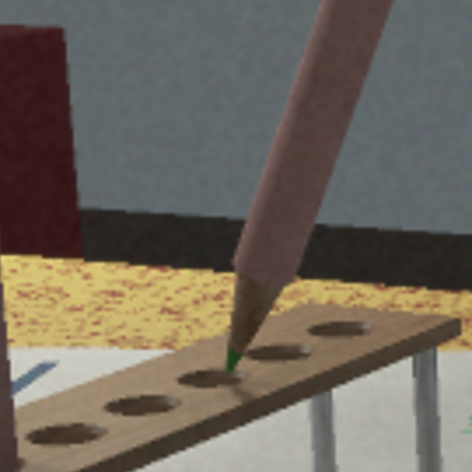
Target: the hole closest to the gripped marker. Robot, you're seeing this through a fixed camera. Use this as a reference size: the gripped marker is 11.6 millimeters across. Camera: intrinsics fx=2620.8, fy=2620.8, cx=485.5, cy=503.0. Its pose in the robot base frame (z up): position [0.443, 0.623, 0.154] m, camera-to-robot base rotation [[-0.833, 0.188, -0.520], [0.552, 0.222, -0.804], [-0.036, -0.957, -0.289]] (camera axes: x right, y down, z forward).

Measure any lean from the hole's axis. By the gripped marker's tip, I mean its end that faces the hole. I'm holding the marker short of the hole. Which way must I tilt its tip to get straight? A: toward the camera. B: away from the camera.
A
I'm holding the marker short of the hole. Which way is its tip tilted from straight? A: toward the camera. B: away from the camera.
B
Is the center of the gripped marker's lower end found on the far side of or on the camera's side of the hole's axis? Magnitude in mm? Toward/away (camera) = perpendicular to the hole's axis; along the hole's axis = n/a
Can't tell exactly from this view: somewhere between 8 mm to the camera's side and 4 mm to the far side. A closer look or another angle would help.
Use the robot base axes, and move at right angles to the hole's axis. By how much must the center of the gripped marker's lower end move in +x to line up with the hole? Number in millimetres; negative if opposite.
1
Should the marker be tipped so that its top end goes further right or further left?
left
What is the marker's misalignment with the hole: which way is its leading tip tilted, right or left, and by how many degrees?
Left, 20 degrees
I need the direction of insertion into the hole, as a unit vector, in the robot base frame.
[0.00, 0.00, -1.00]
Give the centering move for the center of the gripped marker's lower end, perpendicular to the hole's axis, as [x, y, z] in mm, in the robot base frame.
[0.8, -4.0, 0.0]
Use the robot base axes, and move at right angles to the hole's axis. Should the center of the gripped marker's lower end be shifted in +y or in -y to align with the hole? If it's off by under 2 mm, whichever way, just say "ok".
-y
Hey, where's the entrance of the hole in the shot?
(214, 378)
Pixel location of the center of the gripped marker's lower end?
(227, 373)
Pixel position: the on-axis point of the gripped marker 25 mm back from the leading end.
(268, 256)
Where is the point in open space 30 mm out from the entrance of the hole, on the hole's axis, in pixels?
(203, 219)
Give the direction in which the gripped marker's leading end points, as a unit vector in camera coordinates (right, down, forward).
[-0.34, 0.82, 0.45]
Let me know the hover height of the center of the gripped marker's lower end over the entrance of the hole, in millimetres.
2
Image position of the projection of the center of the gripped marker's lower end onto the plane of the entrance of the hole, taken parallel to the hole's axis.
(228, 381)
